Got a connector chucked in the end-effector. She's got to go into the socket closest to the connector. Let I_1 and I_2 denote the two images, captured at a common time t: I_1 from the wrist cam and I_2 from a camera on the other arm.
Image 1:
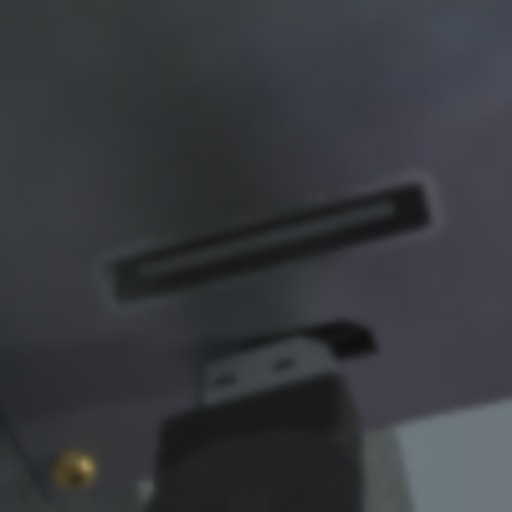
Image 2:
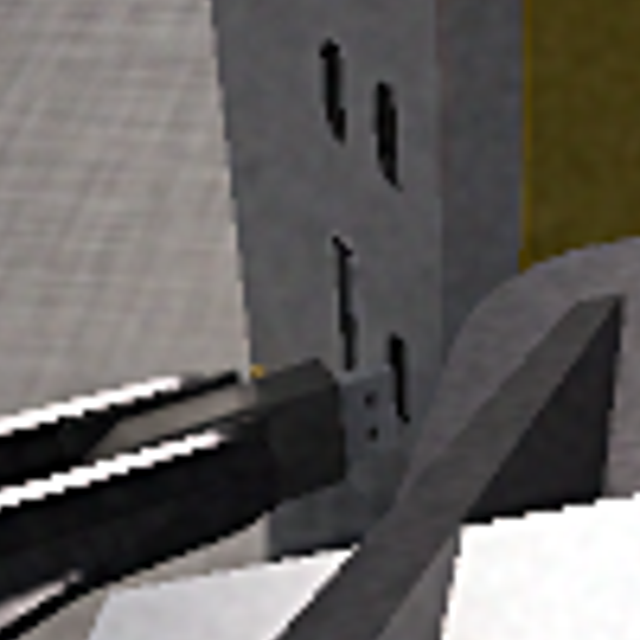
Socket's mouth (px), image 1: (301, 349)
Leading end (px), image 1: (262, 366)
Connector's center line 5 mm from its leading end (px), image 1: (261, 395)
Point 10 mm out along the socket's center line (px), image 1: (303, 415)
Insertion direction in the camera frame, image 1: [0.02, -0.68, 0.73]
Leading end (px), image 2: (389, 400)
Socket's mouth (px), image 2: (397, 375)
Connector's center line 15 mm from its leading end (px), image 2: (296, 432)
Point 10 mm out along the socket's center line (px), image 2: (337, 399)
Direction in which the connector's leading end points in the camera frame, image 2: [0.83, -0.35, 0.43]
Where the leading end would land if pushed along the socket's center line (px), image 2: (397, 397)
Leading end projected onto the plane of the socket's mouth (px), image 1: (262, 357)
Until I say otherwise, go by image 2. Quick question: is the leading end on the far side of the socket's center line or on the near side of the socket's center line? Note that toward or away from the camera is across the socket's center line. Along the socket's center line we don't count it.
Far side
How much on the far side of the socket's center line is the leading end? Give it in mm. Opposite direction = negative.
2.8
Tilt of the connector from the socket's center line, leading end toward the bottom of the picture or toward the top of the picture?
Down
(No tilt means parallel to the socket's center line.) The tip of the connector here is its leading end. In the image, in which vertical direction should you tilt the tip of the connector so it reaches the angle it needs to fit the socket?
Up
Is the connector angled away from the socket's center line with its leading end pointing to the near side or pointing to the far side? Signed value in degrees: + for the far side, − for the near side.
-3
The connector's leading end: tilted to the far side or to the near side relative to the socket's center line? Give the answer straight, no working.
Near side
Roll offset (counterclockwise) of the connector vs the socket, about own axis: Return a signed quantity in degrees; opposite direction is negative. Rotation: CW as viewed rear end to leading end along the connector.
3
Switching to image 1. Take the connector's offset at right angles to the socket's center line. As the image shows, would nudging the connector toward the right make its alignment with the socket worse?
No
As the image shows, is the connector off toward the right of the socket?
No
